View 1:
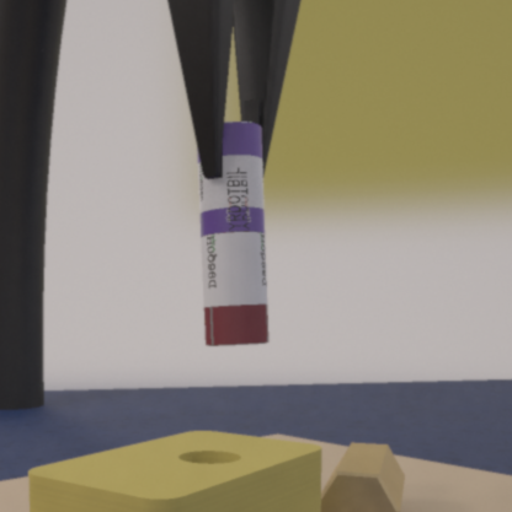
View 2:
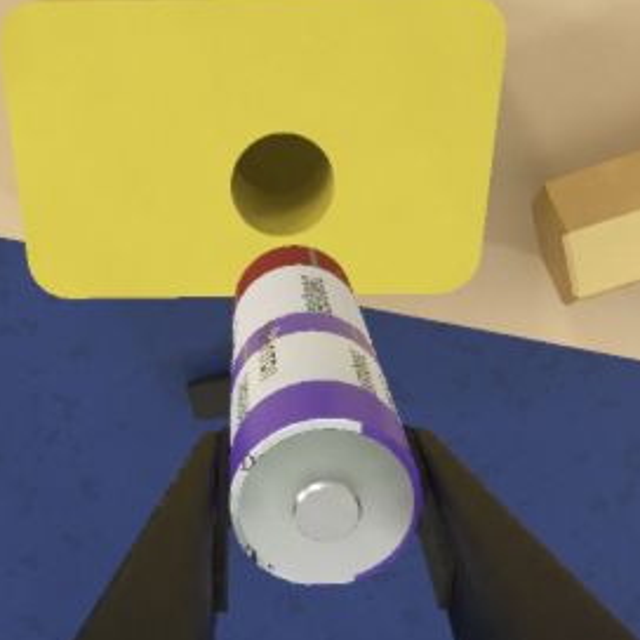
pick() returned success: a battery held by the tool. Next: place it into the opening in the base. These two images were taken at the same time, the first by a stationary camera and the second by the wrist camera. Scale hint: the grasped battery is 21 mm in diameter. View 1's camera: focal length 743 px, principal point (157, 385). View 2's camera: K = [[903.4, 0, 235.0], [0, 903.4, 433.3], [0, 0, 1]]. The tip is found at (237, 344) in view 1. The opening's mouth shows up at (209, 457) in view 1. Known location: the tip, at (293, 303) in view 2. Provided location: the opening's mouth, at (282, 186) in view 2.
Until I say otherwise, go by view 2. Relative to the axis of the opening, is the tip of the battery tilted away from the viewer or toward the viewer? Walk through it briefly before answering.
If it were straight, the battery would be seen about 22° from end-on
It's seen about 18° from end-on
Its back end leans 22 - 18 = 4° toward the viewer, so its tip points away from the viewer
Answer: Away
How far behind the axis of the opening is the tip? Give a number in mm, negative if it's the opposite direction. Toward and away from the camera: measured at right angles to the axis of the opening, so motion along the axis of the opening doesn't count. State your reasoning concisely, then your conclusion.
View 2: tip at (293, 303), opening at (282, 186)
View 1: tip at (237, 344), opening at (209, 457)
Let g be the gap along the axis, d the offset away from view 2's camera, and s the offset to the right in view 2
s ≈ -0.8 mm
In view 2 it looks 20.0 mm out along the axis: 0.25 g + 0.97 d + 0.01 s = 20.0
In view 1 it looks 37.3 mm out along the axis: 0.98 g - 0.1 d + 0.18 s = 37.3
Solving: g = 39.3 mm, d = 10.5 mm
Answer: 10.5
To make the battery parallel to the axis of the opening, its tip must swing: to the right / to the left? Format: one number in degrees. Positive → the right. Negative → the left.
1
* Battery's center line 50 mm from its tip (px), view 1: (231, 192)
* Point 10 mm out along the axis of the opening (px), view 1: (209, 428)
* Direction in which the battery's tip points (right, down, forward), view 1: [0.05, 1.00, 0.07]
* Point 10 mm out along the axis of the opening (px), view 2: (284, 199)
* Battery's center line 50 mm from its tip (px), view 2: (313, 426)
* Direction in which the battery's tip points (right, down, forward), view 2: [0.01, -0.44, 0.90]
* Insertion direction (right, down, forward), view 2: [0.01, -0.49, 0.87]
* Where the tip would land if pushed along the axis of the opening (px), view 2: (284, 235)
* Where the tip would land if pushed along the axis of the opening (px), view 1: (236, 460)
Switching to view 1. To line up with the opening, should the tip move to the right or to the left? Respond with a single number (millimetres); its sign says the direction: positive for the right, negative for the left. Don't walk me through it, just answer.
-9.1
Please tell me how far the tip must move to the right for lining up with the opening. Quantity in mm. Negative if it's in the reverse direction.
-9.1
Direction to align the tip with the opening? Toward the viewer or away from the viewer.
Away
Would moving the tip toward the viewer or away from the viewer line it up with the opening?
Away
